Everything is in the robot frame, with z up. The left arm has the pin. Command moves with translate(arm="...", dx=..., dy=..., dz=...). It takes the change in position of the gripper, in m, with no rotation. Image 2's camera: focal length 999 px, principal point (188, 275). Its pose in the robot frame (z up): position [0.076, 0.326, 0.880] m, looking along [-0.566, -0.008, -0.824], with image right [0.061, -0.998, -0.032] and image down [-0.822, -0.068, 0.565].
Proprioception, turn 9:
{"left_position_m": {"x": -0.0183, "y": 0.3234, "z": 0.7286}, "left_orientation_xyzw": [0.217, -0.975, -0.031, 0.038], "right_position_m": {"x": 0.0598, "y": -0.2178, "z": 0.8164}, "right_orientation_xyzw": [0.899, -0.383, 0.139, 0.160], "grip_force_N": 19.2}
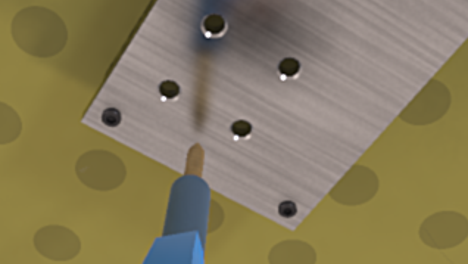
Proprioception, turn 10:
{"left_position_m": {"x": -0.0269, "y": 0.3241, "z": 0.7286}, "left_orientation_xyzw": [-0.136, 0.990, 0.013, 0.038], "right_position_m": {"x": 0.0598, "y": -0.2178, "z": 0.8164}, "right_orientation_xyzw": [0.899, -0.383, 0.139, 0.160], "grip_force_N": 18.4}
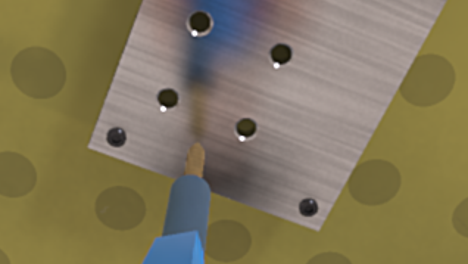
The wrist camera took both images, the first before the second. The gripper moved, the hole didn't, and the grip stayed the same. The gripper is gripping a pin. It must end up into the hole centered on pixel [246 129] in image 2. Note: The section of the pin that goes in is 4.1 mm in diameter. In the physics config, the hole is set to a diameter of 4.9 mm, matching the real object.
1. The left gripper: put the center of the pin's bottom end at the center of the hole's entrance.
translate(arm="left", dx=0.0044, dy=-0.0113, dz=-0.0002)

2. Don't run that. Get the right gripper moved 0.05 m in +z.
translate(arm="right", dx=0.0000, dy=0.0000, dz=0.0500)

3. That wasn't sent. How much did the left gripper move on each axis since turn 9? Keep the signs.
{"x": -0.0086, "y": 0.0007, "z": 0.0000}
